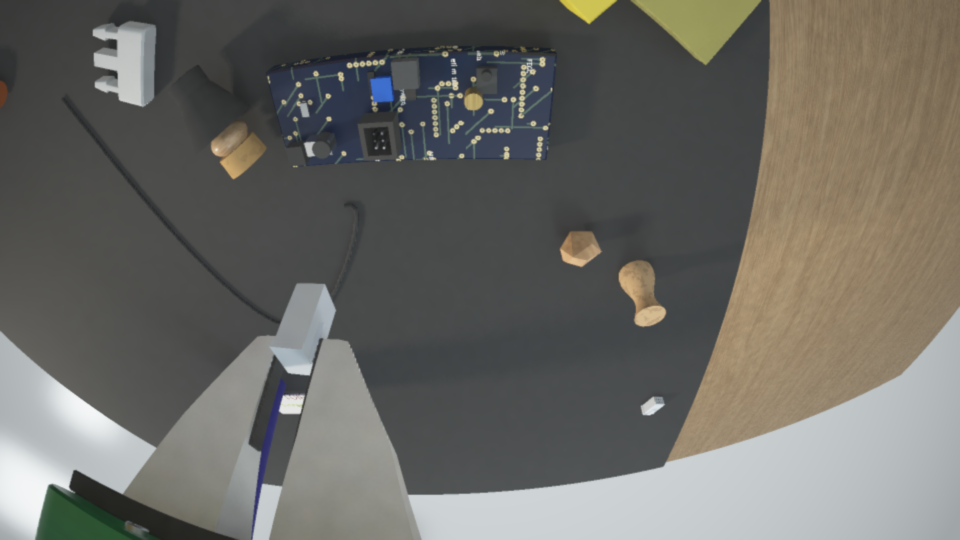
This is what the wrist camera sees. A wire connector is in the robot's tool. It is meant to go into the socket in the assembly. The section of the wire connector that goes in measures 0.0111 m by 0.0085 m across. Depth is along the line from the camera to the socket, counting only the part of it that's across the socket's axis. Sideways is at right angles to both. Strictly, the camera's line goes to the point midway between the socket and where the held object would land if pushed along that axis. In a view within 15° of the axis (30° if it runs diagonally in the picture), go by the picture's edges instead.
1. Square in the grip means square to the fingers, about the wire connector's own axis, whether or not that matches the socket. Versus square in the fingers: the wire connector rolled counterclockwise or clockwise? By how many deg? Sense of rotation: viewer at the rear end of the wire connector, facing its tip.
0°

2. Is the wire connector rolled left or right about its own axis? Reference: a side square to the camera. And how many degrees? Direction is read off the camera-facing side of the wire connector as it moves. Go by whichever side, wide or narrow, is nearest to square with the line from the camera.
left, 31°

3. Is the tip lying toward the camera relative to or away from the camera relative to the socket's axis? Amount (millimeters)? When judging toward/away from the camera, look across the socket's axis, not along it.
away, 17 mm

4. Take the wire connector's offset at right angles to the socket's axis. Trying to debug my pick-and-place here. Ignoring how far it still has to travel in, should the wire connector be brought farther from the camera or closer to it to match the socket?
Closer

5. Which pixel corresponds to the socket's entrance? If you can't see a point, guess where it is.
(377, 141)

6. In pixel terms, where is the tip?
(316, 296)

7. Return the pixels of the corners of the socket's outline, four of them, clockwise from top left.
(363, 128), (388, 126), (392, 155), (368, 156)

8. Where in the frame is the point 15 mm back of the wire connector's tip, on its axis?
(301, 340)

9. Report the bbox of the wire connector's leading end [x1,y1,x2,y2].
[297, 282, 336, 309]

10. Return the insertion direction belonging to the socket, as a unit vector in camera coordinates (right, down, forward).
[0.00, -0.72, 0.69]

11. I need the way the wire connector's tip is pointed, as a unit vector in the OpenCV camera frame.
[0.02, -0.72, 0.69]

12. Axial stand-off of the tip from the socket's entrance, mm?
59 mm

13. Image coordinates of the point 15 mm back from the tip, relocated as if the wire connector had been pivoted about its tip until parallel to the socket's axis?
(302, 340)

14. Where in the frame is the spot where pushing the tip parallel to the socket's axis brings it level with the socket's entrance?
(362, 177)
